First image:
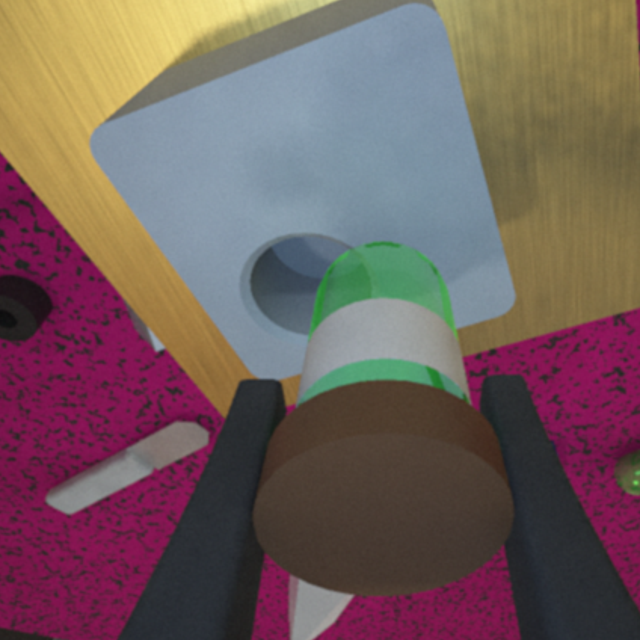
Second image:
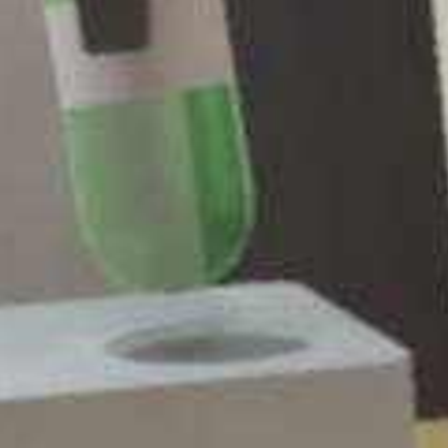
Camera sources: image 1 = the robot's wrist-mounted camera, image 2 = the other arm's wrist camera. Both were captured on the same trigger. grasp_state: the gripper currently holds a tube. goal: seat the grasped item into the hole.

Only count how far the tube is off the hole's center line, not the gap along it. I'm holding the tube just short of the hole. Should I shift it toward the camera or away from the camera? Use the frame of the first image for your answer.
I should shift it away from the camera.
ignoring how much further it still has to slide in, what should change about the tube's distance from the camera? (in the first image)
make it farther
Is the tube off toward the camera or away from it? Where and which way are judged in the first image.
toward
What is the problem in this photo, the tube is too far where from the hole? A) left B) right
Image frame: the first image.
B
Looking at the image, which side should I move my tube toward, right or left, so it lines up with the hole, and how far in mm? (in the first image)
Left, 15.9 mm
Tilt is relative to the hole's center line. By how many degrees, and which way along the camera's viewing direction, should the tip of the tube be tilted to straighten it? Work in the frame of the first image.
4° toward the camera
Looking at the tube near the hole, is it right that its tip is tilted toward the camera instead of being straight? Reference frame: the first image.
No
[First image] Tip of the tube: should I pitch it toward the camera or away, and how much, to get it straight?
Toward, 4°
